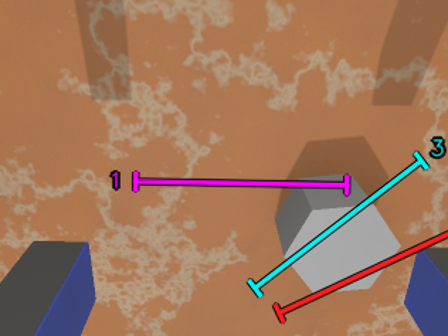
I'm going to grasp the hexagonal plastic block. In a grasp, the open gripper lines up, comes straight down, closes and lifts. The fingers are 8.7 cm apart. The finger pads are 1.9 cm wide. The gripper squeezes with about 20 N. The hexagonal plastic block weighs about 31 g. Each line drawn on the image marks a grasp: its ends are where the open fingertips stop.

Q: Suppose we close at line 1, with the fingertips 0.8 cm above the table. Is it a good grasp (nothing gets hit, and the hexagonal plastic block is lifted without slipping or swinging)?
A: No.
